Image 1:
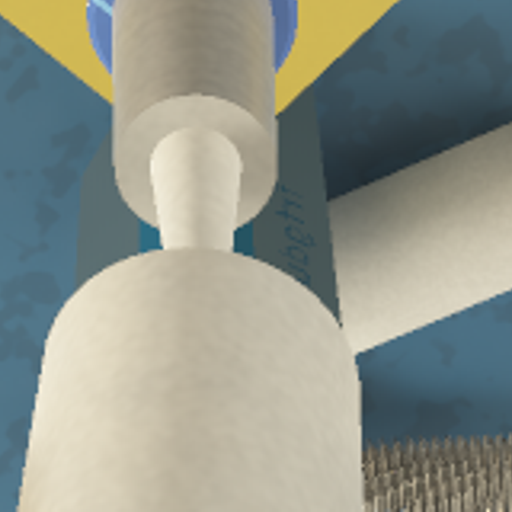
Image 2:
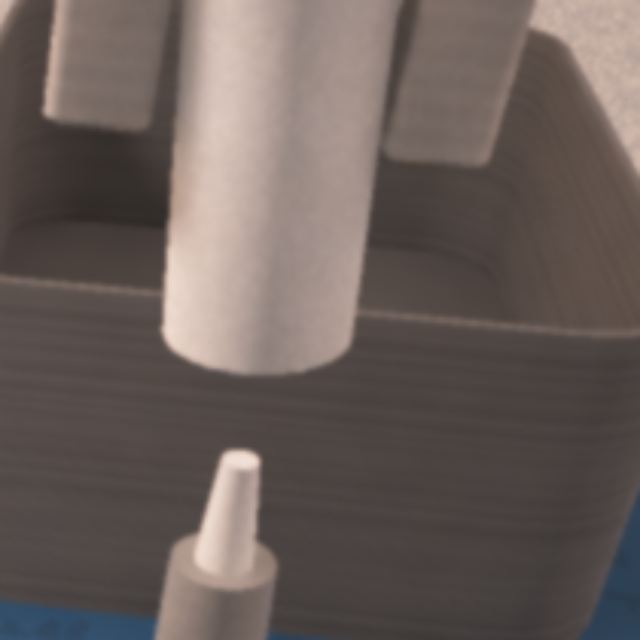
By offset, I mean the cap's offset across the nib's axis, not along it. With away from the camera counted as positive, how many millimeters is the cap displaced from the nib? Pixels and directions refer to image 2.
2.9 mm

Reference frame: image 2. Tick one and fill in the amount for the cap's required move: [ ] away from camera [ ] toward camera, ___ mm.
Toward camera, 2.9 mm

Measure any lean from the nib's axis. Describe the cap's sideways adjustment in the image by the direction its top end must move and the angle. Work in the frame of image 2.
Right, 3.7°

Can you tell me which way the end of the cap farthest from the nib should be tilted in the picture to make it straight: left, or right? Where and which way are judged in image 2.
Right

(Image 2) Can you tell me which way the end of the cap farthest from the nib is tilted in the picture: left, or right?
Left
